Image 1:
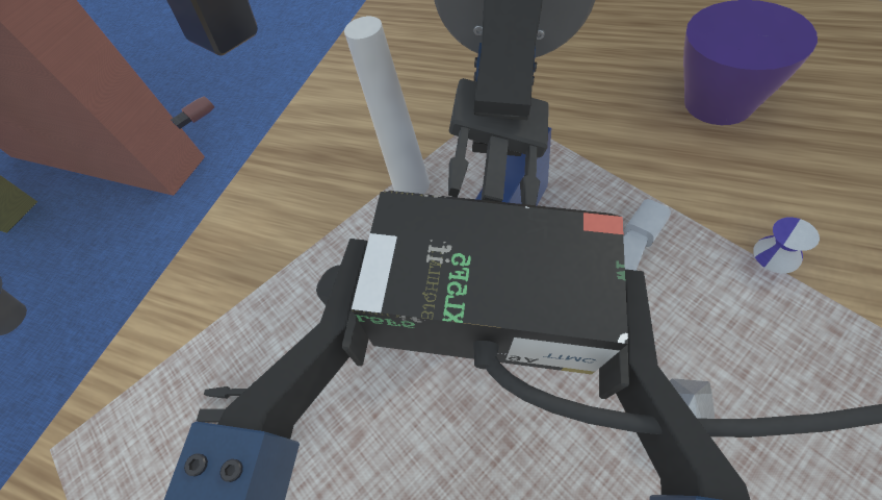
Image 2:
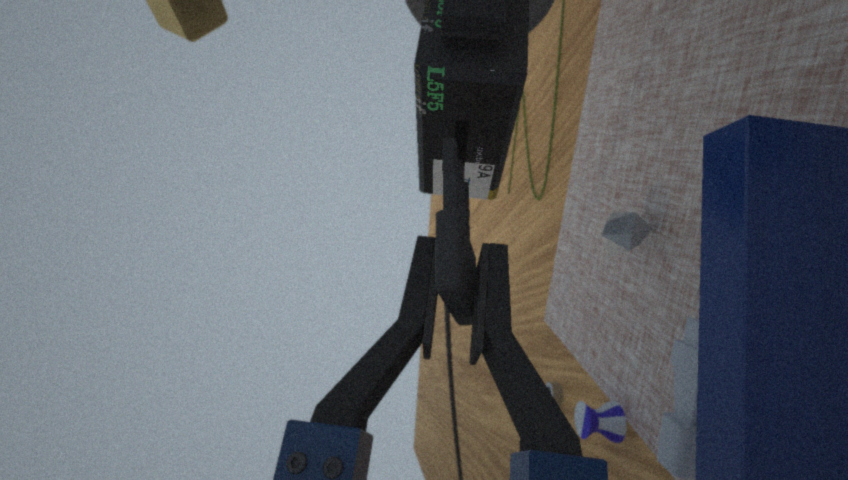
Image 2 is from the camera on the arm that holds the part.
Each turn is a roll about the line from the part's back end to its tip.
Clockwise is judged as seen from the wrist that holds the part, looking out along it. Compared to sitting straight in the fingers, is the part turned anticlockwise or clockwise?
Anticlockwise
